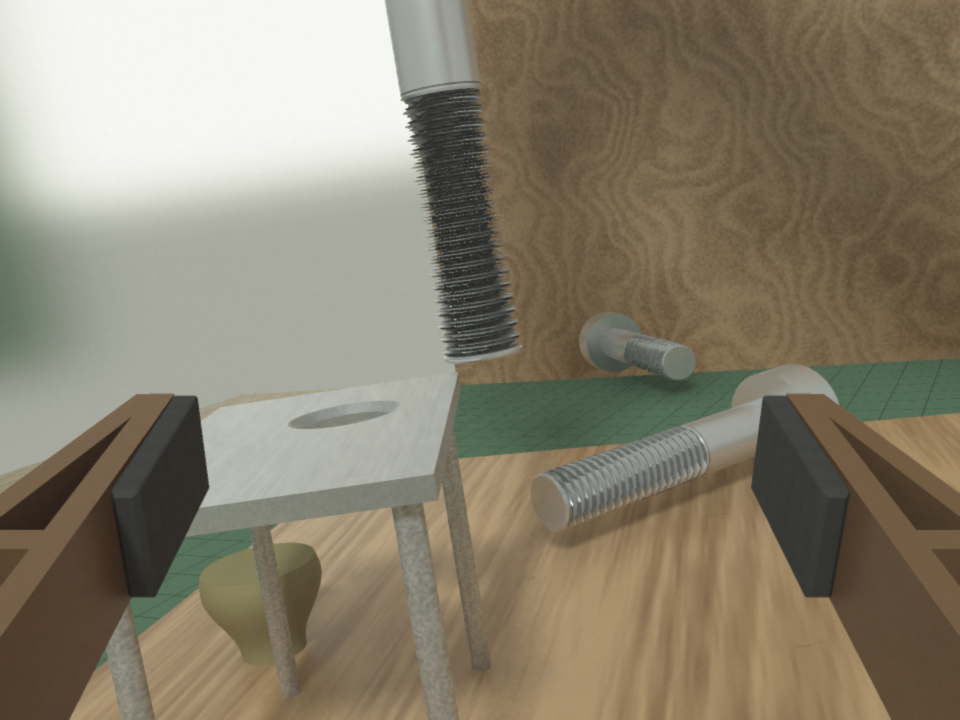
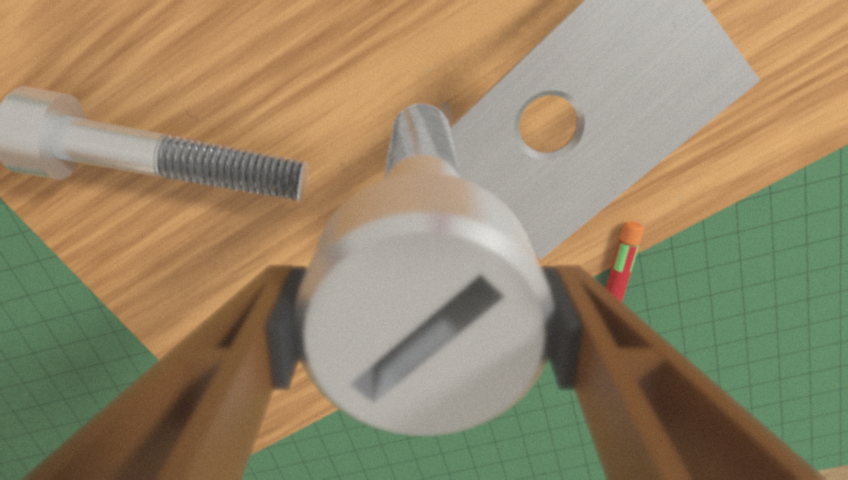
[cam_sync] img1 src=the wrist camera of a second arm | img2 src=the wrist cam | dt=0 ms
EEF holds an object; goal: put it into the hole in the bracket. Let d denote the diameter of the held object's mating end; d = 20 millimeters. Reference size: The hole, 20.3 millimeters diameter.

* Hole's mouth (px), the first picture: (344,414)
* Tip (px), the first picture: (483,355)
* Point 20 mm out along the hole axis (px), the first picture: (328,322)
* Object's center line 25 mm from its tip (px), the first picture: (467,254)
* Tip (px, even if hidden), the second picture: (421,131)
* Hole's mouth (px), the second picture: (549,126)
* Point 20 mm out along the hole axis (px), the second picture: (562,140)
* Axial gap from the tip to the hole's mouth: 3.5 mm
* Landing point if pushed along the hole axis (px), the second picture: (421,129)
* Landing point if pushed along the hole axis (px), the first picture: (485,369)
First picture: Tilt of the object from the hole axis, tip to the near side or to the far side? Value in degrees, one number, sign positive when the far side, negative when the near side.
0
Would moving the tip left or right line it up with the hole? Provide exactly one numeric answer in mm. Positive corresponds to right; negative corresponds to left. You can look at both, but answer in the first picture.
-33.3
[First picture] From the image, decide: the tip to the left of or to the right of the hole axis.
Right
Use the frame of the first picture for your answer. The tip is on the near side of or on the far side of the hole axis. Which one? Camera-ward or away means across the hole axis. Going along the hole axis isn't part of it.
Far side
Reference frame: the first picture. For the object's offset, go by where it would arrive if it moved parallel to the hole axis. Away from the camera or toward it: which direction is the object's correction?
Toward the camera.
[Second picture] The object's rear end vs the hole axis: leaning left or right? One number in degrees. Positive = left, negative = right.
0
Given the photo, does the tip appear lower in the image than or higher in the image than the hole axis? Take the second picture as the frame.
Lower
